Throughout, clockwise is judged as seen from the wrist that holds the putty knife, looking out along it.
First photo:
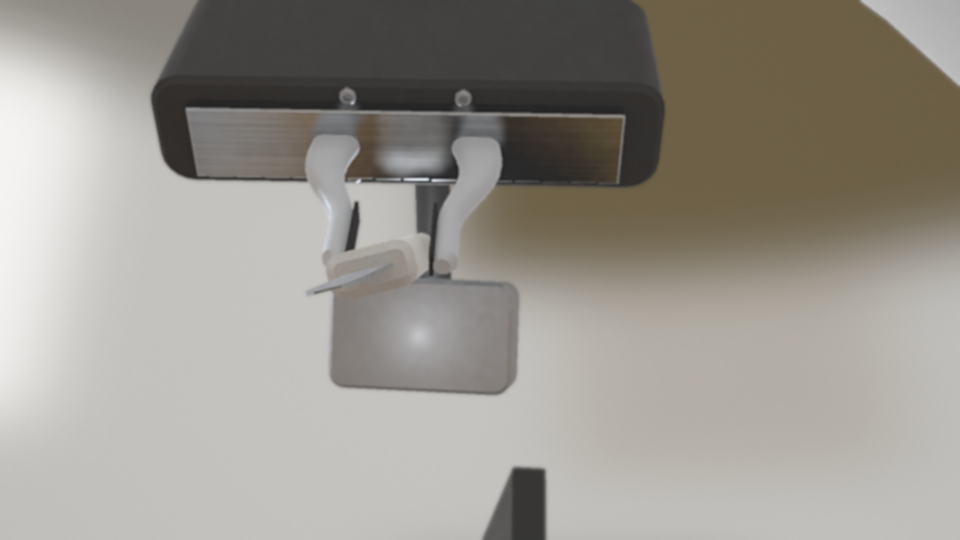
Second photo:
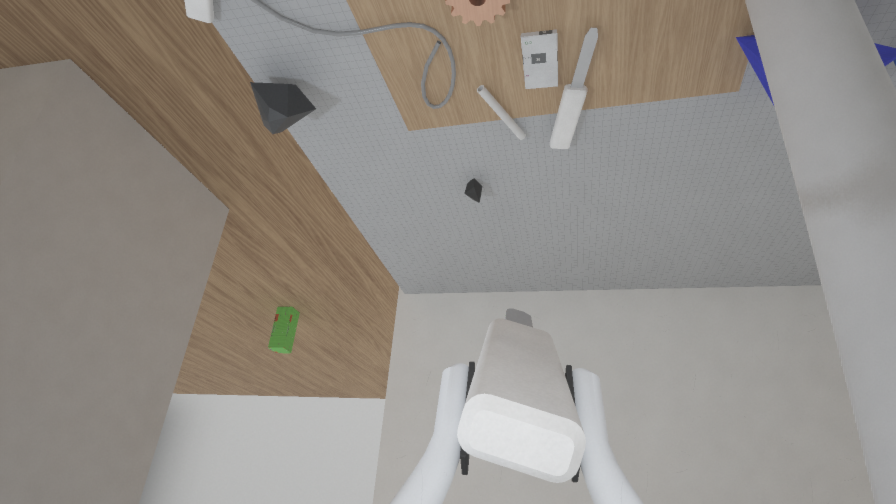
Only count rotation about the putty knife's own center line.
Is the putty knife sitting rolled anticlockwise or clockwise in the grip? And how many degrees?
clockwise, 15 degrees

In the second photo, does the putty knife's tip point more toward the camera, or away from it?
away

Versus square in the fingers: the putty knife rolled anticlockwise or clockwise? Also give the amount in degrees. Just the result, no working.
clockwise, 15 degrees
